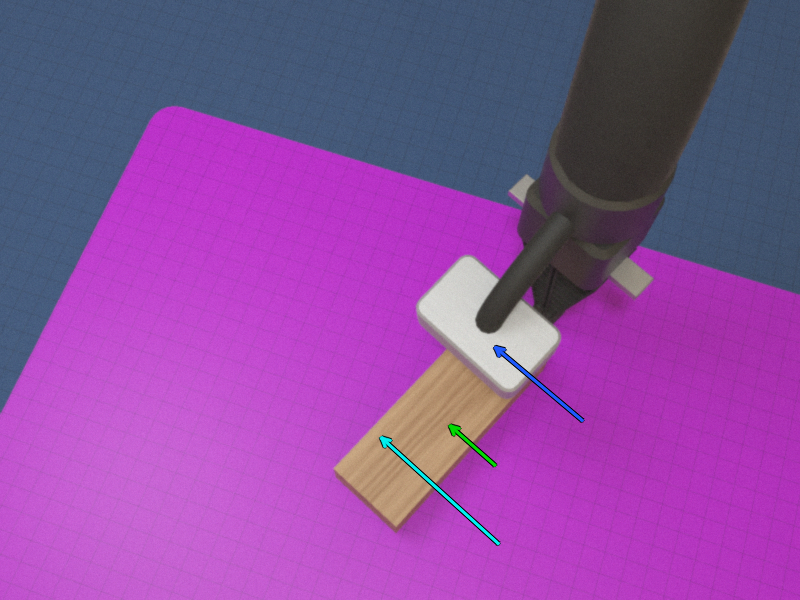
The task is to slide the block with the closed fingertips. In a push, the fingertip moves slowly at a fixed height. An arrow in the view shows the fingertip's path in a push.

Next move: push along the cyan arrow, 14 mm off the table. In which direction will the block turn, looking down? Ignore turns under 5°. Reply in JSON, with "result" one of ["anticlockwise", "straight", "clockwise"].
{"result": "clockwise"}

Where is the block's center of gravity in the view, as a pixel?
(442, 417)
